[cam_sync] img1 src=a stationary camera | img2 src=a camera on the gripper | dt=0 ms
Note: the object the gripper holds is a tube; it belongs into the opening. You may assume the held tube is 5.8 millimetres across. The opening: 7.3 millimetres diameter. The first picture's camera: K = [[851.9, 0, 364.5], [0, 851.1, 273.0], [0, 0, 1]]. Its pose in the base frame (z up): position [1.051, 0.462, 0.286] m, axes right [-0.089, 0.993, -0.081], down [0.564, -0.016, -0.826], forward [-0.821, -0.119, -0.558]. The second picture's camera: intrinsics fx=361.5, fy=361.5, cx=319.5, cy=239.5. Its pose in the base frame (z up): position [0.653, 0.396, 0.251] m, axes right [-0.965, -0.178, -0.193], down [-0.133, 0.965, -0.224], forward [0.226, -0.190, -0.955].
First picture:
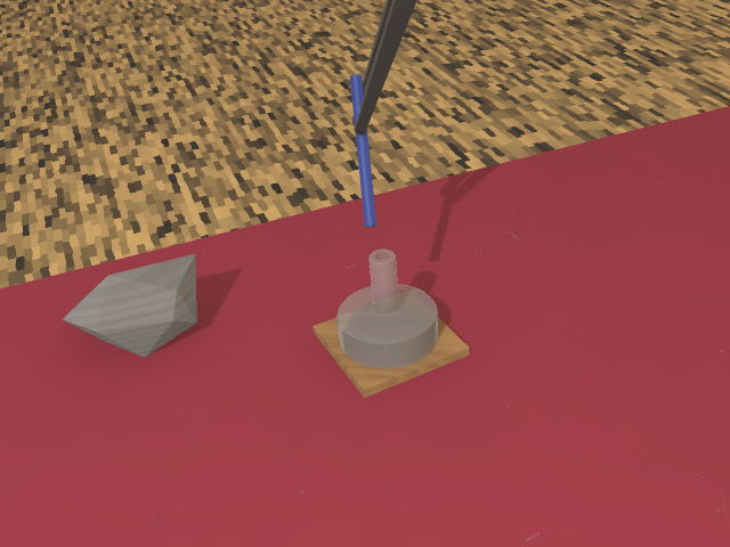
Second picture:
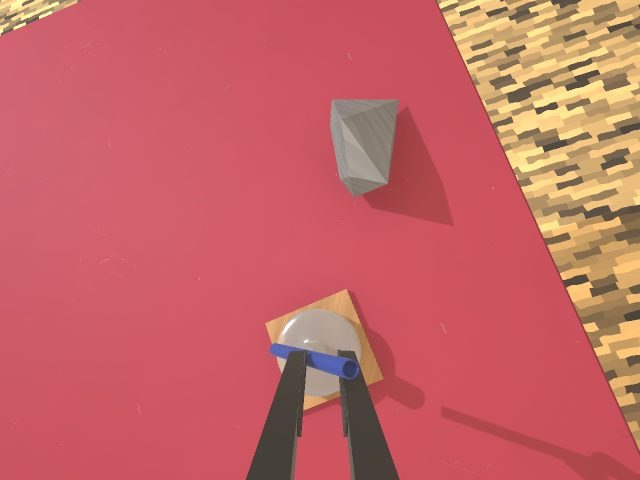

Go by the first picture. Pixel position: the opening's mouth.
(382, 255)

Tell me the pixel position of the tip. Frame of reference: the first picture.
(370, 226)

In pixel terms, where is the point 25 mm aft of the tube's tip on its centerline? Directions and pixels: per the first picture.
(365, 174)

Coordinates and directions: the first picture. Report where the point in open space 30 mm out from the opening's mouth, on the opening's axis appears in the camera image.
(377, 203)

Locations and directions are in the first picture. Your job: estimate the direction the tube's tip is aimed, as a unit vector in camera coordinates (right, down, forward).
[0.10, 0.99, -0.03]

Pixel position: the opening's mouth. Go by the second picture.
(303, 356)

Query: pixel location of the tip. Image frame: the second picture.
(275, 349)

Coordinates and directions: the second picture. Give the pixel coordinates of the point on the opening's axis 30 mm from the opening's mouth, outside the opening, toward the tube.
(287, 361)

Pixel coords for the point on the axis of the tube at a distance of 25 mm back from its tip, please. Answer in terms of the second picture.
(294, 354)

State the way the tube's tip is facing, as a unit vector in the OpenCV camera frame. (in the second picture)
[-0.42, 0.19, 0.89]

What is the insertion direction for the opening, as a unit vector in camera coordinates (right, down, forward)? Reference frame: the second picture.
[0.19, 0.22, 0.96]

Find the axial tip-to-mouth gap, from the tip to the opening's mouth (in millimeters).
22.6

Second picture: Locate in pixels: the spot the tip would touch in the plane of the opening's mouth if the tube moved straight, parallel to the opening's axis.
(288, 346)

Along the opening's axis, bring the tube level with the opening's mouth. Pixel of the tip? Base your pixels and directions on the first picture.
(374, 266)

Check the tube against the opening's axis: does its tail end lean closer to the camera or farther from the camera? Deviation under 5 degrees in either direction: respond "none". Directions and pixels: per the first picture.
Farther

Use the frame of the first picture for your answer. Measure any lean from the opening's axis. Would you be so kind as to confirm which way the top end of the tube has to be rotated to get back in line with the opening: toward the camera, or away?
Toward

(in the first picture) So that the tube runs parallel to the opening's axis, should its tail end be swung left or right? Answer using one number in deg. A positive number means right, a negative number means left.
0.8

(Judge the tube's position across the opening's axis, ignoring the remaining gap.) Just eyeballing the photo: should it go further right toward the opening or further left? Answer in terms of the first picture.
It should go further right.

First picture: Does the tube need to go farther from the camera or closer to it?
Farther from the camera, by 8.4 mm.

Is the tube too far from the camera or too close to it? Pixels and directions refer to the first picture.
Too close to the camera, by 8.4 mm.
